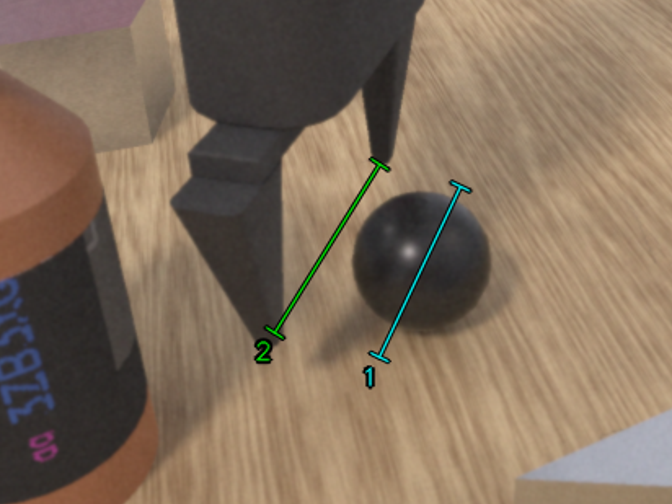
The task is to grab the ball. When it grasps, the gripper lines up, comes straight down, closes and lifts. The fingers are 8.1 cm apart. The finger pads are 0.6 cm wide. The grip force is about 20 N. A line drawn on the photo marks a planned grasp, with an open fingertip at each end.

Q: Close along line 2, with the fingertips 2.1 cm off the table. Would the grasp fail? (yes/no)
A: yes
